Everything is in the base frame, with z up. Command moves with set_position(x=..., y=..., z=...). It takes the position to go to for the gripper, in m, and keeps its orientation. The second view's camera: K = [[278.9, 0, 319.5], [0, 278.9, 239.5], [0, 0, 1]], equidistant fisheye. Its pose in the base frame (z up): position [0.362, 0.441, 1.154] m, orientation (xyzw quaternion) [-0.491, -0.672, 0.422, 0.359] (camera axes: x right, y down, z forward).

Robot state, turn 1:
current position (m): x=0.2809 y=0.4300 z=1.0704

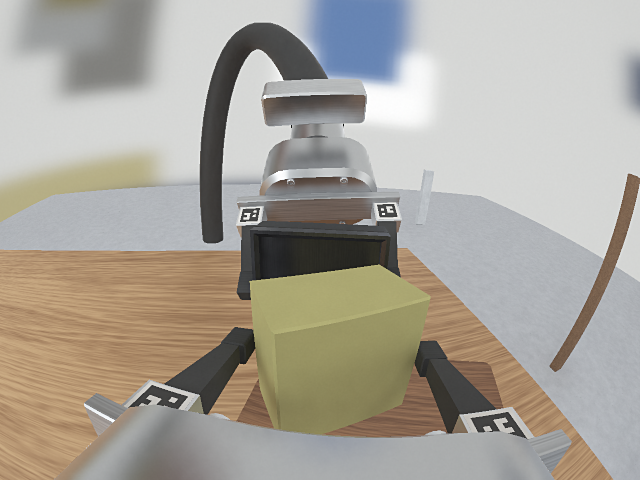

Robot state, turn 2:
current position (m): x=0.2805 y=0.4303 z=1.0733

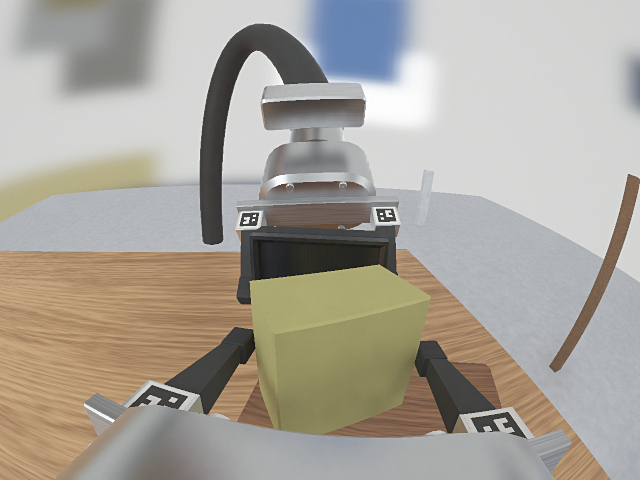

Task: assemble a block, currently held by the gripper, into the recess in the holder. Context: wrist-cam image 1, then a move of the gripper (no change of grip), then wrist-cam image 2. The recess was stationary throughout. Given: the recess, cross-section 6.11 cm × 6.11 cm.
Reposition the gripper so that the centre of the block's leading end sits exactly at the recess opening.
set_position(x=0.2563, y=0.4231, z=1.0705)

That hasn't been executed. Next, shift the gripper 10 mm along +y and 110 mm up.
set_position(x=0.2805, y=0.4403, z=1.1833)

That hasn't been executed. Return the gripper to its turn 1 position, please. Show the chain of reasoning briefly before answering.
Now at x=0.2805 y=0.4303 z=1.0733
Move by x=0.0004 y=-0.0003 z=-0.0029
x: 0.2805 + 0.0004 = 0.2809
y: 0.4303 - 0.0003 = 0.4300
z: 1.0733 - 0.0029 = 1.0704
Final answer: set_position(x=0.2809, y=0.4300, z=1.0704)
